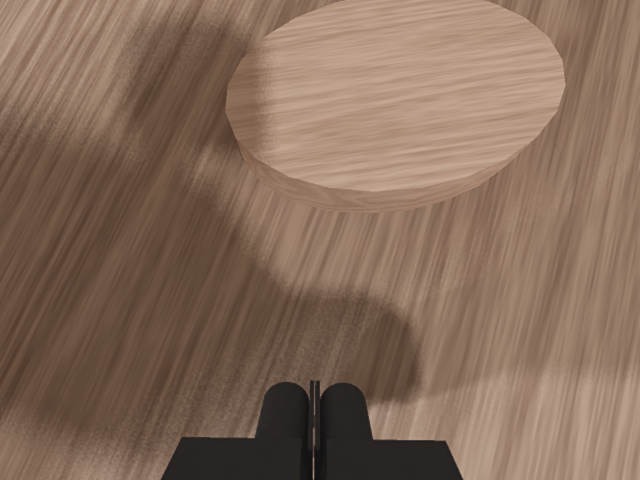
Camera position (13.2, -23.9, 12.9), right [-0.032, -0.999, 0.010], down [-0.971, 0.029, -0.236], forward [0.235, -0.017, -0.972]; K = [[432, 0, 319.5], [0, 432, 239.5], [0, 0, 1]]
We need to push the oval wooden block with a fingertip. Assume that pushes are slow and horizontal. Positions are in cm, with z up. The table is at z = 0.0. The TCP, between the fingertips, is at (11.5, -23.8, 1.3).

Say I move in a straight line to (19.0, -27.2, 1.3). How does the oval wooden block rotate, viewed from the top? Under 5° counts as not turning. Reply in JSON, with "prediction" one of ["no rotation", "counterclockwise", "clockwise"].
{"prediction": "counterclockwise"}
